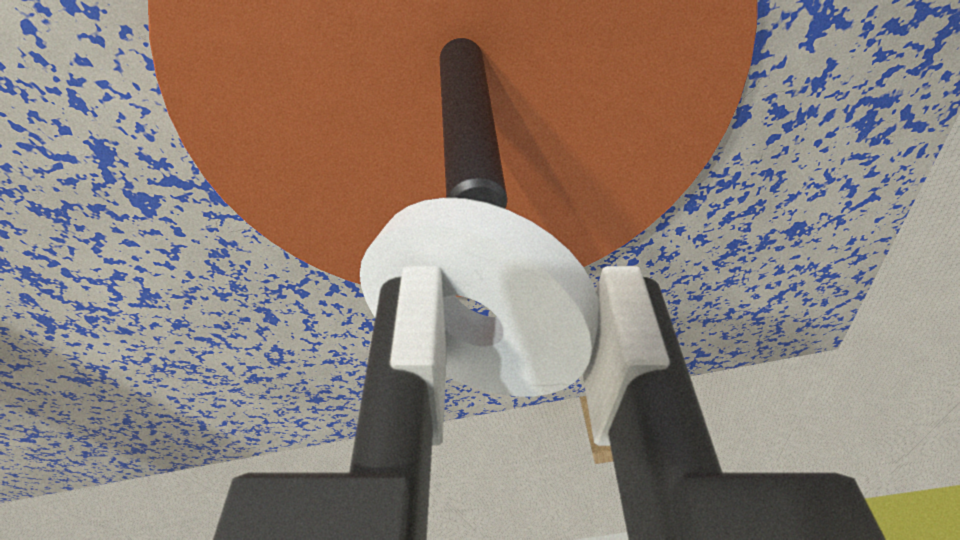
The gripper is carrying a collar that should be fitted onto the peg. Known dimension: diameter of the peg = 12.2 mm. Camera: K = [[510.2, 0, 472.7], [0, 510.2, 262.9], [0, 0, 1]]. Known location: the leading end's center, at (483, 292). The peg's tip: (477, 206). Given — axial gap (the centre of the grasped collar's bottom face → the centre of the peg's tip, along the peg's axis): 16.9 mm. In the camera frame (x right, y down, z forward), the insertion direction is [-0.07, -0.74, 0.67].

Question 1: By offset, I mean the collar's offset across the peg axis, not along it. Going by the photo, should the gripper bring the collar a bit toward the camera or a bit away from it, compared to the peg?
A bit toward the camera, 6.3 mm.

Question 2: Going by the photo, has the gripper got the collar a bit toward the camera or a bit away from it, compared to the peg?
A bit away from the camera, 6.3 mm.

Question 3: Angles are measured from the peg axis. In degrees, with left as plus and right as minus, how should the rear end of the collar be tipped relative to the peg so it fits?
-25°

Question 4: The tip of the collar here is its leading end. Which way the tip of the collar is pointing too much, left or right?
It points too much to the right.

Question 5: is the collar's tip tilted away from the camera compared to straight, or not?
yes

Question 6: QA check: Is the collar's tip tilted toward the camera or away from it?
The tip is tilted 4° away from the camera.
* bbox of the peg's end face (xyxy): [452, 186, 502, 224]
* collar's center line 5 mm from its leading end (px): (473, 312)
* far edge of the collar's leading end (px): (487, 360)
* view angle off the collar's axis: 52°
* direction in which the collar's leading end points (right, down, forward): [0.37, -0.67, 0.65]
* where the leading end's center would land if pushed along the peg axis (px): (476, 229)
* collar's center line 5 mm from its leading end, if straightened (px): (485, 314)
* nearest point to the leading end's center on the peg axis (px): (484, 270)
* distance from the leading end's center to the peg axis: 6.4 mm
